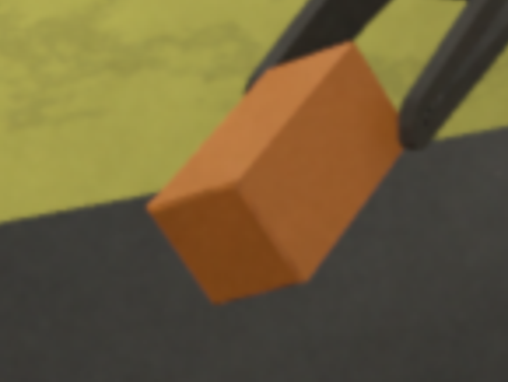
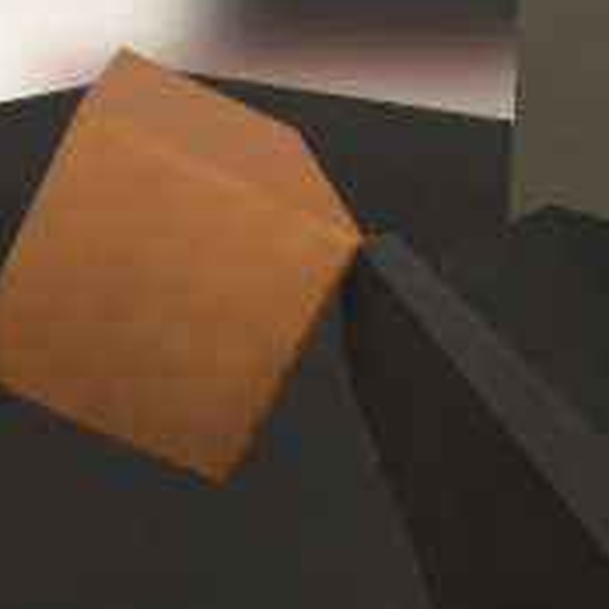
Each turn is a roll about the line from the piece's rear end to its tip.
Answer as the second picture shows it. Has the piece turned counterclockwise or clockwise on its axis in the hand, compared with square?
Clockwise
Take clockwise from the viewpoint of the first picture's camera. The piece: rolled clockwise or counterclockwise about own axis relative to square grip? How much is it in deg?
27.1° counterclockwise
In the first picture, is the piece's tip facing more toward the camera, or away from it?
Toward
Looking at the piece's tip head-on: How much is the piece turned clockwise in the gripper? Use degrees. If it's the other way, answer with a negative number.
-27.1
